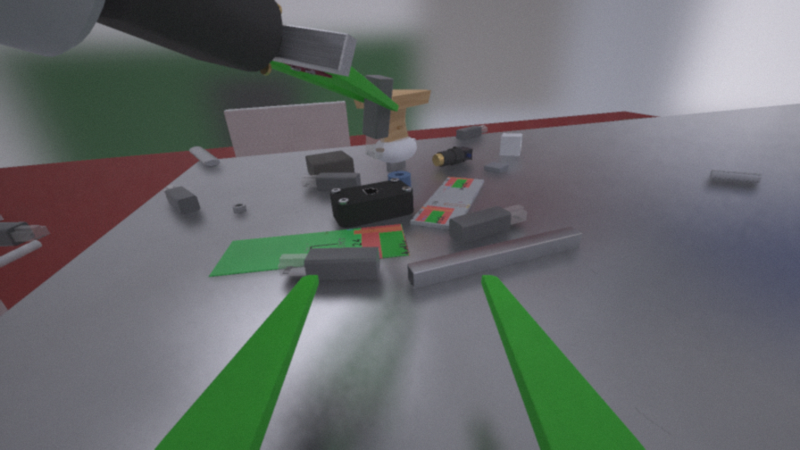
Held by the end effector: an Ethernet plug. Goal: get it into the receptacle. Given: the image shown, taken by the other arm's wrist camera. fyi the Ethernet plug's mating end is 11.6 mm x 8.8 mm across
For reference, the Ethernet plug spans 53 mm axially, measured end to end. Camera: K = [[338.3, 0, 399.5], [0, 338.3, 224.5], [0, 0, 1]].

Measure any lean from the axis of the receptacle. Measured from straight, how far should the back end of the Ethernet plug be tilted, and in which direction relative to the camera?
5°, away from the camera
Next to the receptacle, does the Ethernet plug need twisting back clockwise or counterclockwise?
clockwise
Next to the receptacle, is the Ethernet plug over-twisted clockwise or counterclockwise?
counterclockwise
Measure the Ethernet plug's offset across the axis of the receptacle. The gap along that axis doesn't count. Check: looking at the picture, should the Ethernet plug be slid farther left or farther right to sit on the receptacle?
Farther left
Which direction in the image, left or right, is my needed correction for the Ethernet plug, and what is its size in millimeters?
Left, 5.3 mm
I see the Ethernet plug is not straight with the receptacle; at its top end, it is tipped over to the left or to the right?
It is tipped to the right.
